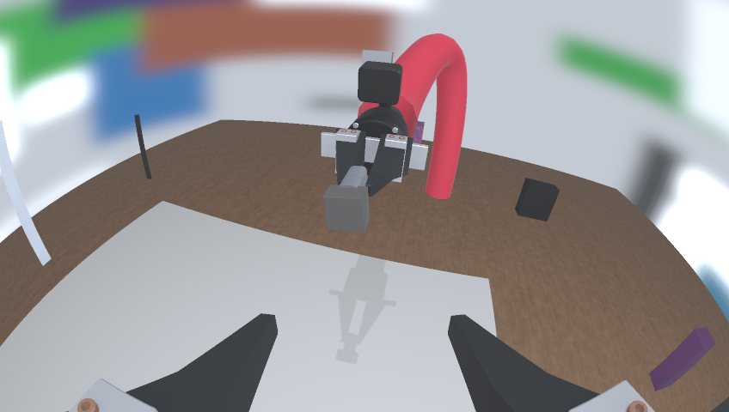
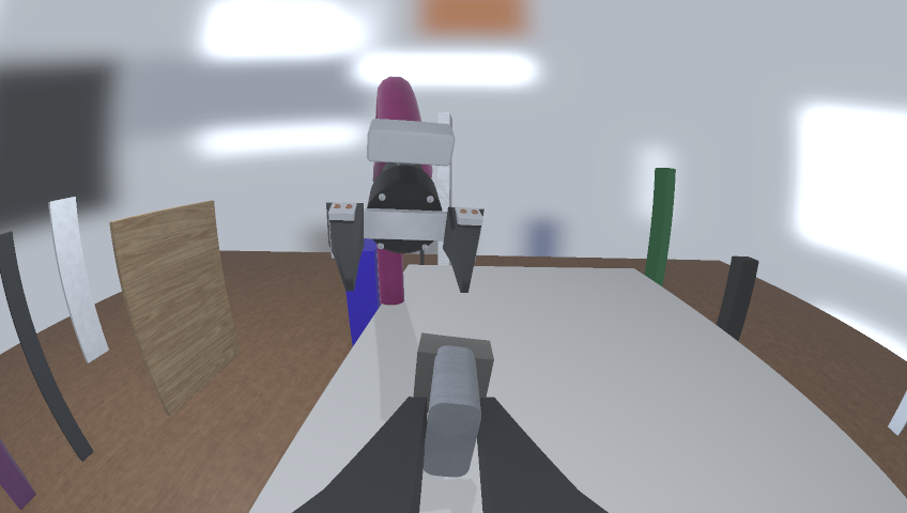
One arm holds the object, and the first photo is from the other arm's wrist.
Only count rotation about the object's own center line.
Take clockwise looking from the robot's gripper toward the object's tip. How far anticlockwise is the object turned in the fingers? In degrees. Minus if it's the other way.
-6.8
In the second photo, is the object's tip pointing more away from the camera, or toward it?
away
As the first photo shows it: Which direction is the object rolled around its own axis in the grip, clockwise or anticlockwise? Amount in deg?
6.8 degrees anticlockwise
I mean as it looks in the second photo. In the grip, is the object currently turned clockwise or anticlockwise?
clockwise
